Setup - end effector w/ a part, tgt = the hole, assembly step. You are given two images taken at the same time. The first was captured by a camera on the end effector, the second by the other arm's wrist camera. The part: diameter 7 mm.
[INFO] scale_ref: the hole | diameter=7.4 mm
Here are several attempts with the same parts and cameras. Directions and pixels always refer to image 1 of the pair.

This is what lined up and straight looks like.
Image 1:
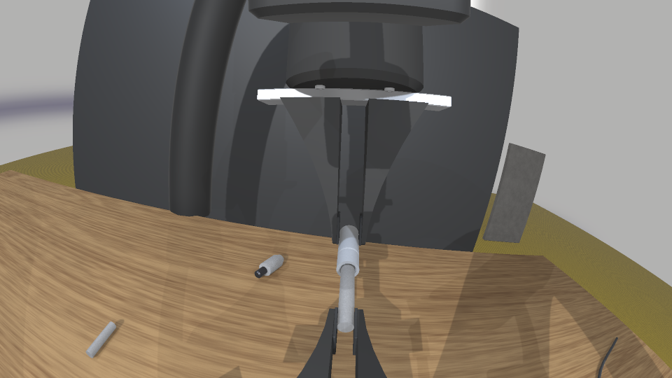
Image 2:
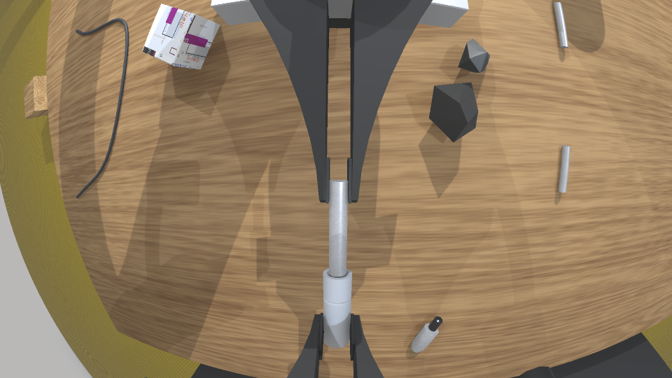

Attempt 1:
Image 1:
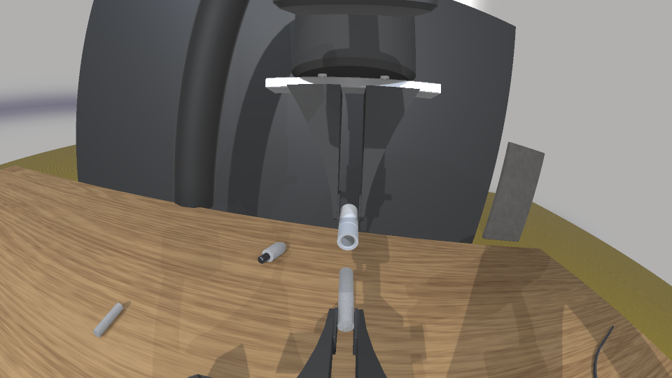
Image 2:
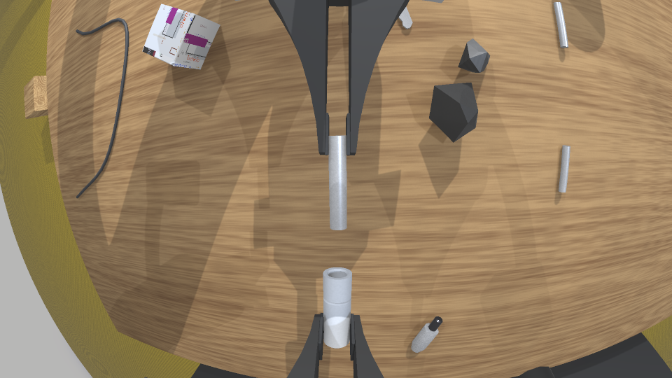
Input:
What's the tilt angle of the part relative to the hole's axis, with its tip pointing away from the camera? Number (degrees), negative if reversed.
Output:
+4
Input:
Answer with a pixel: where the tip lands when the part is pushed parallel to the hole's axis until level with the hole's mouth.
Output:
(347, 253)

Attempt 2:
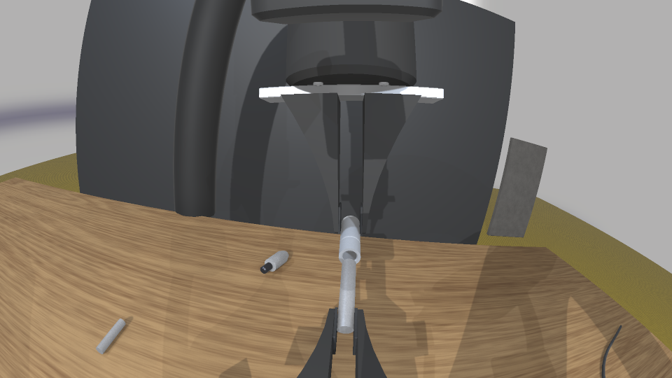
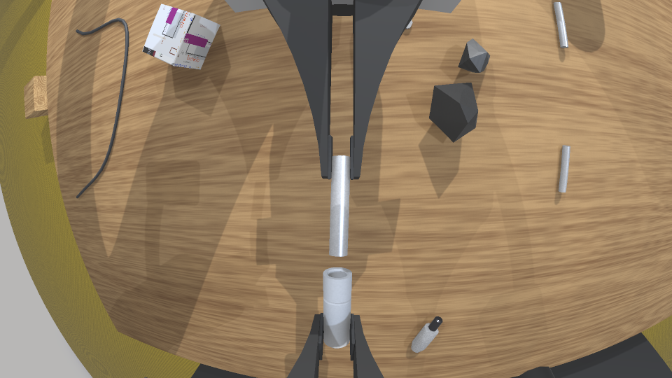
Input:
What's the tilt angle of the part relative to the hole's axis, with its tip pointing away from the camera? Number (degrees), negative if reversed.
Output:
-10
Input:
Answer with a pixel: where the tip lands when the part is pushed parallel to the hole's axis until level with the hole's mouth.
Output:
(349, 252)
